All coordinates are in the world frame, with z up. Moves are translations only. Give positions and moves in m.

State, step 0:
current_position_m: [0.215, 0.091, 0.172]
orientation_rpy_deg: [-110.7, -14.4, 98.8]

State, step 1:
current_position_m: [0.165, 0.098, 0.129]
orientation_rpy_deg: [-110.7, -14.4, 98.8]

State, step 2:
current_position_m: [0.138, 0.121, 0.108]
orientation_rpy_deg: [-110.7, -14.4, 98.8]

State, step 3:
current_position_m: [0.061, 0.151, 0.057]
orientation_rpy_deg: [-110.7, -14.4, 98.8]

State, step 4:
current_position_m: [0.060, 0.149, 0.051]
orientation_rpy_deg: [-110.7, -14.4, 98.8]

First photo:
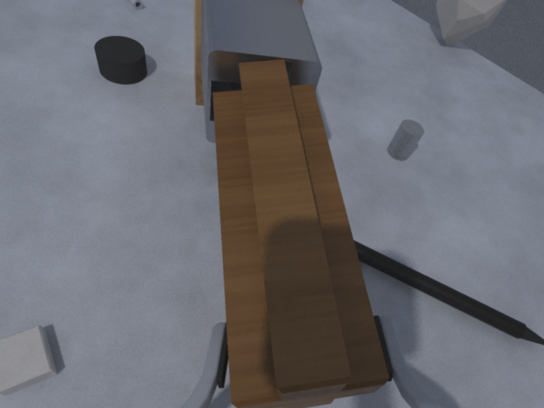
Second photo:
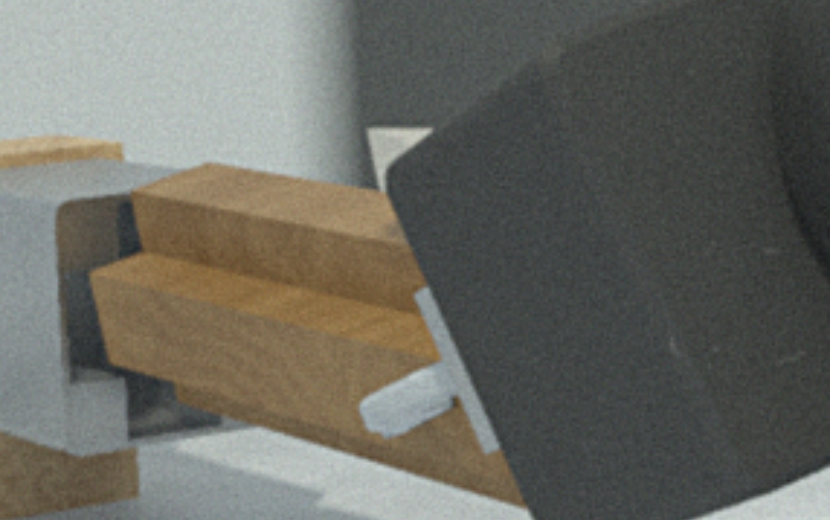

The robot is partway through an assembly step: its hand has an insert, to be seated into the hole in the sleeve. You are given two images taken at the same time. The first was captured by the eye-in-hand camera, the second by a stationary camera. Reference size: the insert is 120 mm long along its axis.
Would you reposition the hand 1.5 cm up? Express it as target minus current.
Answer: [0.000, 0.000, 0.015]
